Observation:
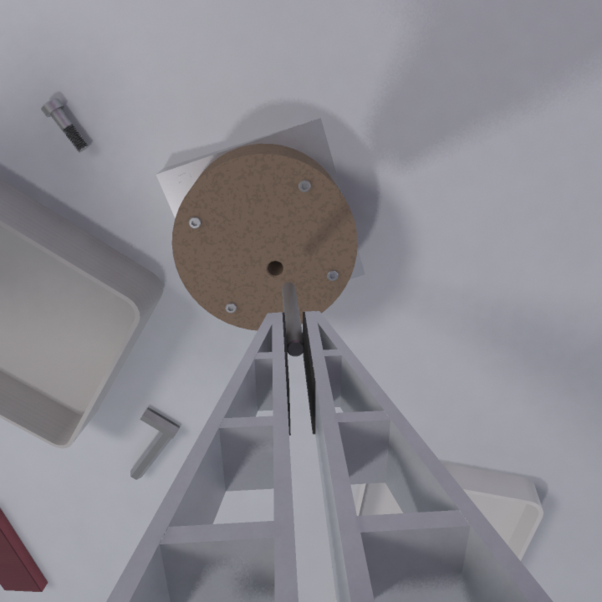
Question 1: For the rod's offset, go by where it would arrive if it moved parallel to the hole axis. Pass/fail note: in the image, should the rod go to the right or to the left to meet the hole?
To the left
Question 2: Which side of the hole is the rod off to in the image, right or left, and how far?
Right, 4.8 mm
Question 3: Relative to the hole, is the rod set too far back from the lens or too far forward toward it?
Too far back from the lens, 0.7 mm.
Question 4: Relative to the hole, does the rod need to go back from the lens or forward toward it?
Forward toward the lens, 0.7 mm.
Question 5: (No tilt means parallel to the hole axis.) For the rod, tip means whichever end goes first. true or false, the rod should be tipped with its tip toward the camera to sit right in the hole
true
